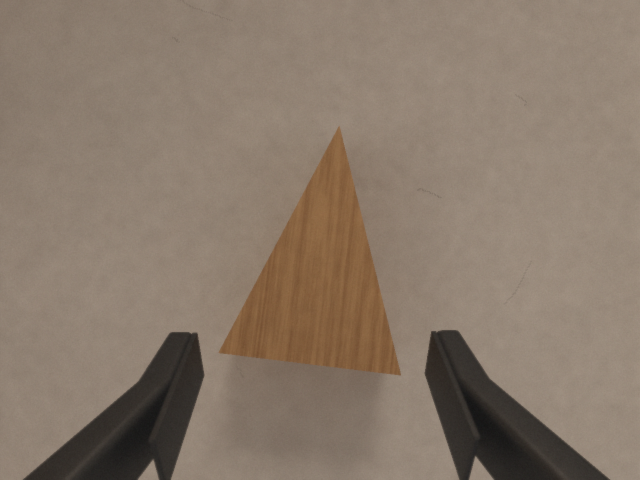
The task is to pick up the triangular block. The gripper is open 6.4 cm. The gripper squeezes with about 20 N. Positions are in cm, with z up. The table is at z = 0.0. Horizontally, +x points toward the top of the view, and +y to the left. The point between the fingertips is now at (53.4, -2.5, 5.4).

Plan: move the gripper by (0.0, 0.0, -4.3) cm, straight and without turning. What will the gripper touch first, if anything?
The triangular block
